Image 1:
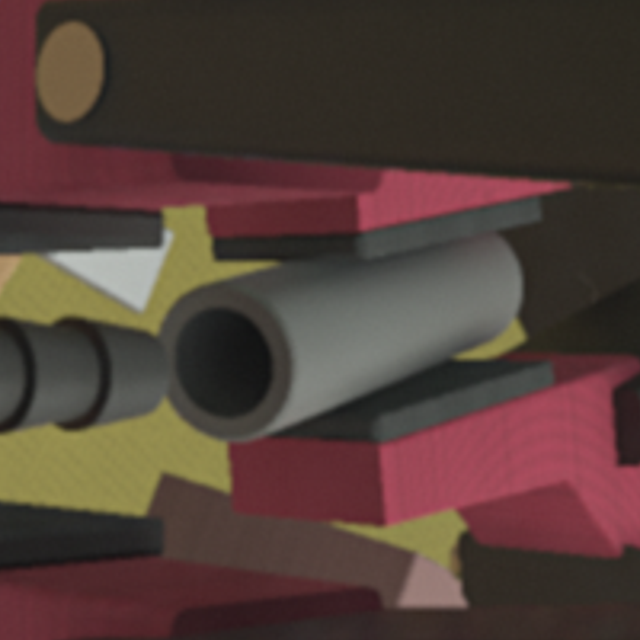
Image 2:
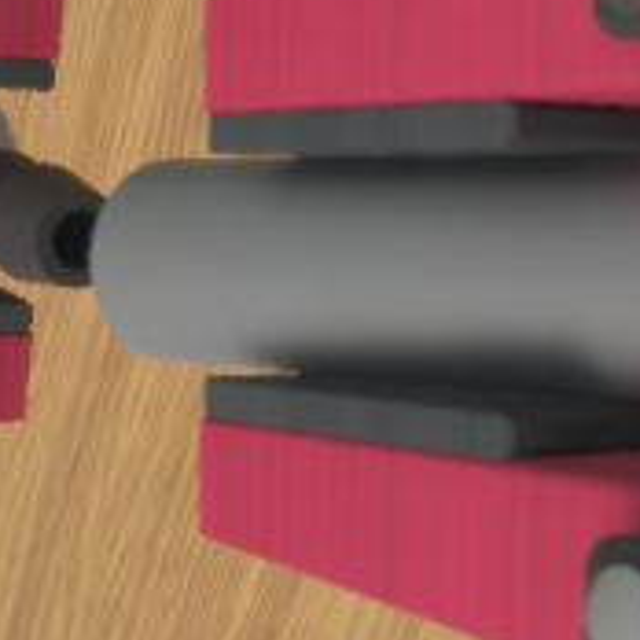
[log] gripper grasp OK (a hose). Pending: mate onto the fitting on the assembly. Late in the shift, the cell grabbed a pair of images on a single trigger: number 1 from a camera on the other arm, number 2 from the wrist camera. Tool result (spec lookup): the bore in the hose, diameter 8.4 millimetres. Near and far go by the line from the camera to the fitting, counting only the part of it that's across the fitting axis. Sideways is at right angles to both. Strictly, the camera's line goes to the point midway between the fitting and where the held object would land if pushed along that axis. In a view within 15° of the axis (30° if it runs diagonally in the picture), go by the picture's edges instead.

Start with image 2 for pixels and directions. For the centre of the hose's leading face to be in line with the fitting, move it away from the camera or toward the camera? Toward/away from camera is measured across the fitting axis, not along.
Toward
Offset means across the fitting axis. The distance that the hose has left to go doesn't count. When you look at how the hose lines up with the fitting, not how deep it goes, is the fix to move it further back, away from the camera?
No
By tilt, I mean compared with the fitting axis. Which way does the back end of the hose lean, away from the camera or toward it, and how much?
Away from the camera, 9 degrees.
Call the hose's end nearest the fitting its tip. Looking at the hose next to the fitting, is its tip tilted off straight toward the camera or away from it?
Its tip is tilted off toward the camera.
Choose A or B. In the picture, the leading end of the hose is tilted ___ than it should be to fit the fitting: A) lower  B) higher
A
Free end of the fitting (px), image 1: [137, 372]
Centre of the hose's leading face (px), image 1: [222, 363]
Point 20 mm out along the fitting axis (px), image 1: [320, 369]
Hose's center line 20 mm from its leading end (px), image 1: [343, 322]
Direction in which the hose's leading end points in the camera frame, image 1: [-0.62, 0.15, -0.77]
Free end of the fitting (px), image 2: [81, 240]
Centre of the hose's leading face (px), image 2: [168, 259]
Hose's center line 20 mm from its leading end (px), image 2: [406, 268]
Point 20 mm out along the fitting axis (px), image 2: [230, 301]
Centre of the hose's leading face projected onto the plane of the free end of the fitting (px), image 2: [96, 231]
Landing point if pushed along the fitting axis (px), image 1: [127, 364]
